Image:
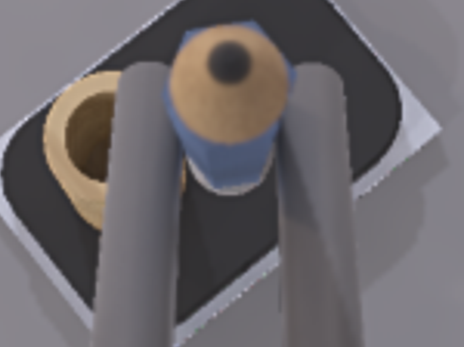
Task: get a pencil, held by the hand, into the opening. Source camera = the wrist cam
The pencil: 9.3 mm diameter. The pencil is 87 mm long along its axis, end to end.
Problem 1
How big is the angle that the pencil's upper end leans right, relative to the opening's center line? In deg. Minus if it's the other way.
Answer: 0

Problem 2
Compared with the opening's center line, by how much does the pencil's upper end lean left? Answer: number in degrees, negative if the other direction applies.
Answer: 0

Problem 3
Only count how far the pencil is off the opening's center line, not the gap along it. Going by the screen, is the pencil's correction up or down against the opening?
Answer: The correction is up on the screen.

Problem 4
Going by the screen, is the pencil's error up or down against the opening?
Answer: The error is down on the screen.

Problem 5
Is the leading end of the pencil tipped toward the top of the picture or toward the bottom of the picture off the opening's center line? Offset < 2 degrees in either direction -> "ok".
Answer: up

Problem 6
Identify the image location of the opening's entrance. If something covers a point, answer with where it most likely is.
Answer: (111, 136)

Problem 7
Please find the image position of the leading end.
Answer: (230, 153)

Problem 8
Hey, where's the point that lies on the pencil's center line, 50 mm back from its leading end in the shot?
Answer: (229, 112)

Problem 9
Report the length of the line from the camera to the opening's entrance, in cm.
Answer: 20.9 cm

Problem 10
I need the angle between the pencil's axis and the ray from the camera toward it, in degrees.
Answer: 4 degrees

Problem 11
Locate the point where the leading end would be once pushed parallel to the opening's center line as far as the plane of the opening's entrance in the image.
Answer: (229, 189)

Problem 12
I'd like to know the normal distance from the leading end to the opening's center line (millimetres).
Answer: 16.6 mm
